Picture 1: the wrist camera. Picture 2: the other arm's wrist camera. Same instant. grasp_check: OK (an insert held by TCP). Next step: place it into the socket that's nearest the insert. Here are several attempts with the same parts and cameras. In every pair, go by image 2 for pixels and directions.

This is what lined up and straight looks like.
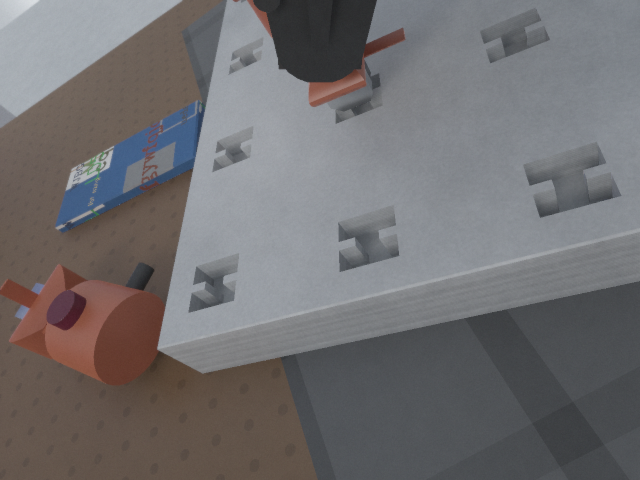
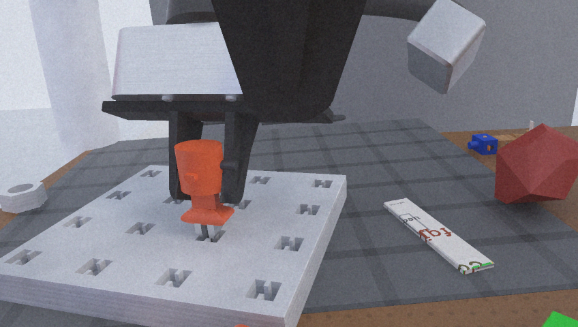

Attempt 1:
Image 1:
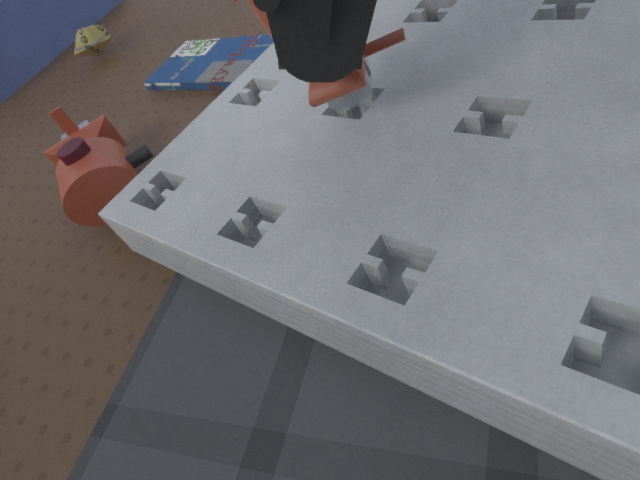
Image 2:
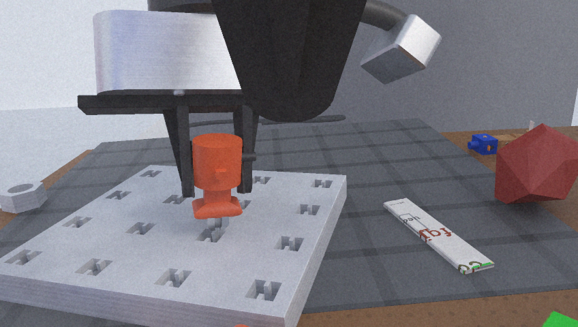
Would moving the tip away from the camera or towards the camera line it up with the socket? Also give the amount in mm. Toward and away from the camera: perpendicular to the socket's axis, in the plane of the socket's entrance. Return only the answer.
2.3 mm towards
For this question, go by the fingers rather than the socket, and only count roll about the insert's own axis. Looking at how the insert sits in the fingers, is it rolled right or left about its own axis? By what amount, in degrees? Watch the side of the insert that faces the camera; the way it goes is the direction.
0°
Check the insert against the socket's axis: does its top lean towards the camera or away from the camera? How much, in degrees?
6° towards
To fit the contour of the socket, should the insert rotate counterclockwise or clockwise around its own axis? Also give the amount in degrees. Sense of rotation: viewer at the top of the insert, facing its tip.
34° clockwise
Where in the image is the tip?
(216, 226)

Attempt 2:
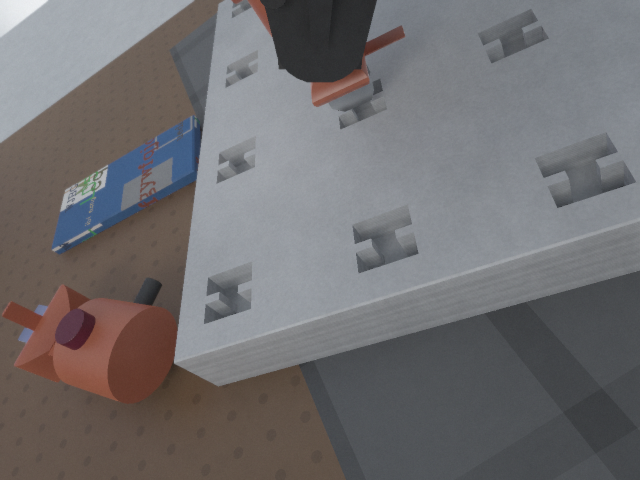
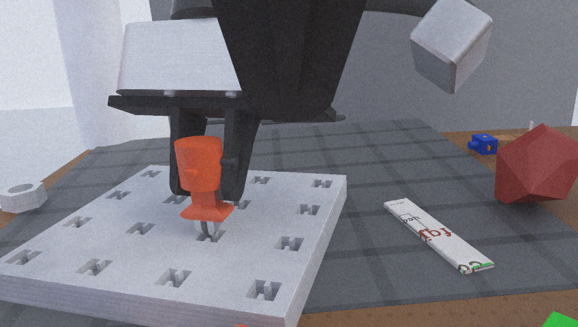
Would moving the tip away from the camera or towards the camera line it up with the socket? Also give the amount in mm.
0.0 mm
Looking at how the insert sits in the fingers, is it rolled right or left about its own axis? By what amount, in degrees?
4° right
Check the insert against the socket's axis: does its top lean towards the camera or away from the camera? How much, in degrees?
0°
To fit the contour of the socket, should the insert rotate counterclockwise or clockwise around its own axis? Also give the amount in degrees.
0°
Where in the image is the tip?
(210, 231)

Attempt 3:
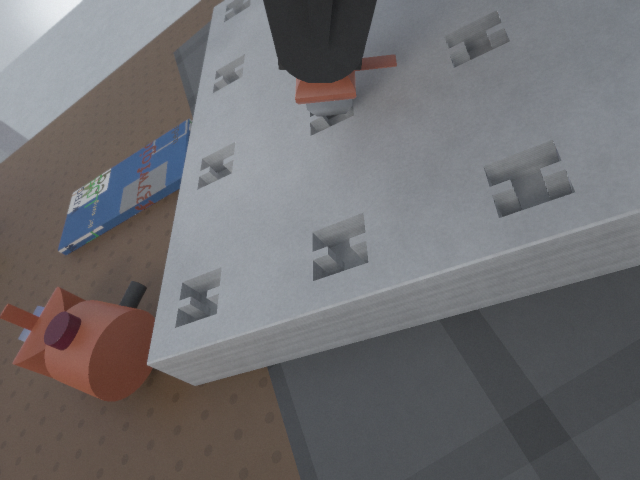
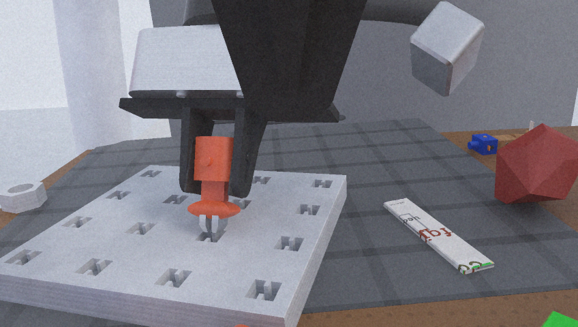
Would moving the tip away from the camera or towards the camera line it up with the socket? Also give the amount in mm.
0.4 mm towards
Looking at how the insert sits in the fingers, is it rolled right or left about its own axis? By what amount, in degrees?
0°
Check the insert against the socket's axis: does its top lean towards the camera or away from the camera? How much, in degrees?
21° away
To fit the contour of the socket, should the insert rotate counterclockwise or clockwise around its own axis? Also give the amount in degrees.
2° counterclockwise
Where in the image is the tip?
(213, 231)

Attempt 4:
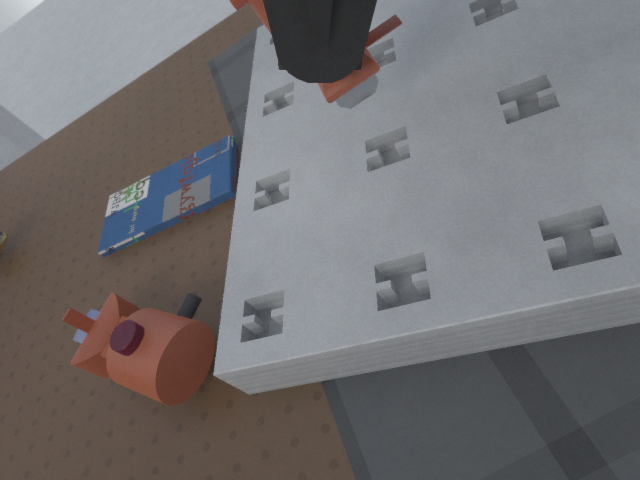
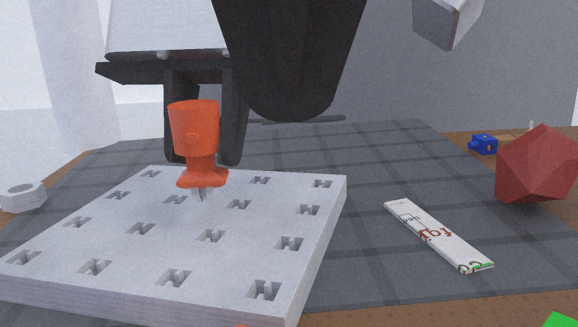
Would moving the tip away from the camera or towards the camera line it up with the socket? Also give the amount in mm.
0.6 mm towards
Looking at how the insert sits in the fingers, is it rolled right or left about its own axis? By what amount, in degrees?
17° right
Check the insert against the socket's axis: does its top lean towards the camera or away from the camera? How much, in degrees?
2° towards
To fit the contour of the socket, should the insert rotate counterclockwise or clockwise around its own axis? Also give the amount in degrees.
17° clockwise
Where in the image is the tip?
(206, 198)
